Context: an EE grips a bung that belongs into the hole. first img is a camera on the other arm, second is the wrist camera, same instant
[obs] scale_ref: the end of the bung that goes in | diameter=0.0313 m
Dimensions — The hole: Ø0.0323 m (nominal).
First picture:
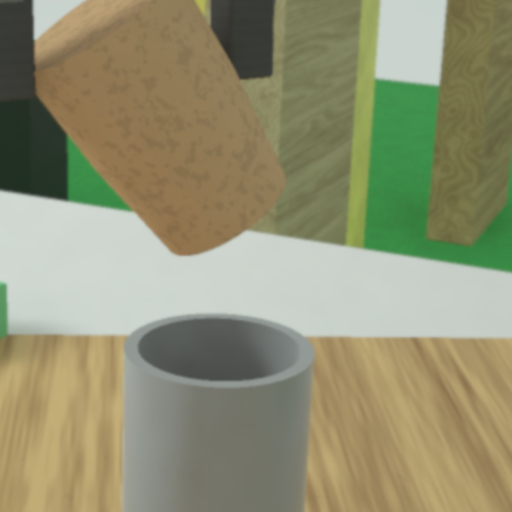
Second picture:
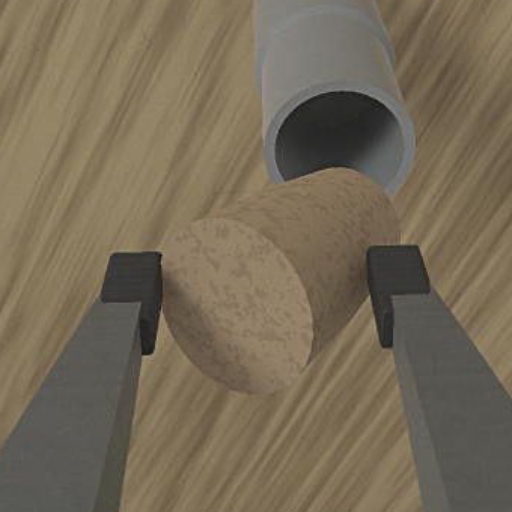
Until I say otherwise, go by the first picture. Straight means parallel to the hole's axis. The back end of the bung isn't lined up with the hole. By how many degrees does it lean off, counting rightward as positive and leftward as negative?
-33°

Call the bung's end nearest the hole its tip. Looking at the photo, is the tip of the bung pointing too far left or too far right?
It's pointing too far right.

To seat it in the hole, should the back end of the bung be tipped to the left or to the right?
right

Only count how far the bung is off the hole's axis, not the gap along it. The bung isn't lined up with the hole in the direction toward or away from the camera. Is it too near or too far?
Too near

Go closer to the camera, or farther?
Farther.

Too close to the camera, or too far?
Too close.

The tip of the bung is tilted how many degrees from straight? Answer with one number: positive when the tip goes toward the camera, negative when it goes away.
-10°

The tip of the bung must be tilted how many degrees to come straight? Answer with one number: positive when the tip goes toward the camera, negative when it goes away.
+10°
